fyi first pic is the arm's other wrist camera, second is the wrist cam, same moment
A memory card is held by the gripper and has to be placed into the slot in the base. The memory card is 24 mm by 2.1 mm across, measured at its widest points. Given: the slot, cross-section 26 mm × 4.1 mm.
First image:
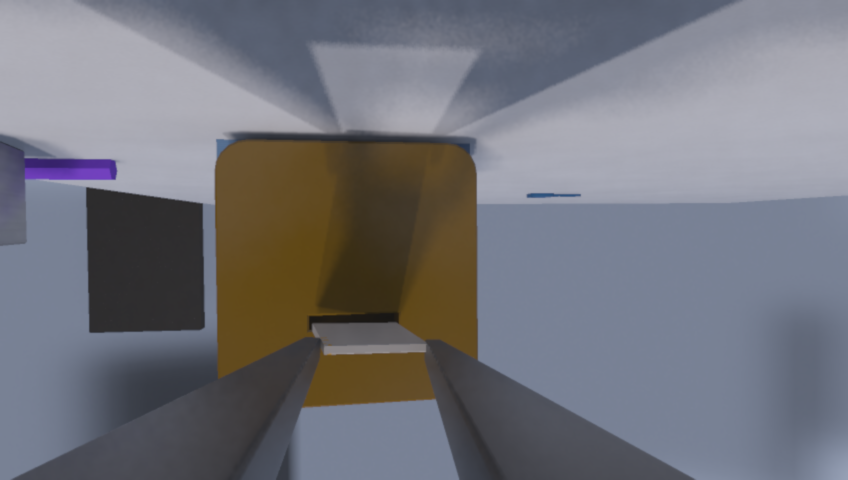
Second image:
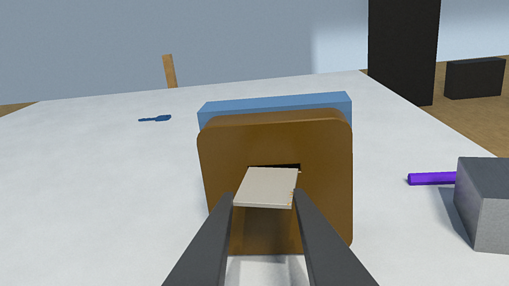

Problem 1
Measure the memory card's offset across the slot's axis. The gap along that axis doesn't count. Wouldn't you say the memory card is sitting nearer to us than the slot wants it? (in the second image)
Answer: Yes
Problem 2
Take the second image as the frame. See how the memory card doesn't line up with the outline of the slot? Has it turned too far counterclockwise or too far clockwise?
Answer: clockwise
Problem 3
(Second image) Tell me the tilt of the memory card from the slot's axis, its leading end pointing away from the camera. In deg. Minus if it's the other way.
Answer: -1.9
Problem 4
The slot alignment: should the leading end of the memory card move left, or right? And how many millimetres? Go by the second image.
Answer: 0 mm
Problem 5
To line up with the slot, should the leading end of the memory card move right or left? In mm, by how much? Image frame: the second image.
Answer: 0 mm
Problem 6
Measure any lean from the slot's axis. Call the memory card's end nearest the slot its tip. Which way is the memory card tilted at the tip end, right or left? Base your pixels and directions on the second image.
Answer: Right
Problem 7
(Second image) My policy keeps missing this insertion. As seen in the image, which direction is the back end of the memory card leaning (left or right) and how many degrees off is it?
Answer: Left, 5.8 degrees
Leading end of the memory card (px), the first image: (355, 326)
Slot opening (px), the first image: (354, 321)
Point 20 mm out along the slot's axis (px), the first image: (358, 334)
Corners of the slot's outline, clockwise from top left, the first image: (308, 316), (399, 312), (399, 326), (308, 330)
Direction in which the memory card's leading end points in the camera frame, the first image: [-0.28, -0.01, 0.96]
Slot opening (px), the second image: (273, 169)
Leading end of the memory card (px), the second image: (273, 169)
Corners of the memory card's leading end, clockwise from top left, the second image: (249, 166), (298, 168), (298, 172), (249, 170)
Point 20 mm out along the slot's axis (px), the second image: (271, 189)
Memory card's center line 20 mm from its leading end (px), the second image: (266, 190)
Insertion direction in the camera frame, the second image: [0.10, -0.37, 0.93]
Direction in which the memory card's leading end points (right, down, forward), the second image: [0.20, -0.38, 0.90]
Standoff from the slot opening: 2 mm
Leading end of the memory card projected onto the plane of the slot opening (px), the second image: (273, 167)
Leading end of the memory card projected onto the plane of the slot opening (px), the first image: (354, 325)
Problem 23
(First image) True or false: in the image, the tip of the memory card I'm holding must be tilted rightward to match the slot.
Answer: True
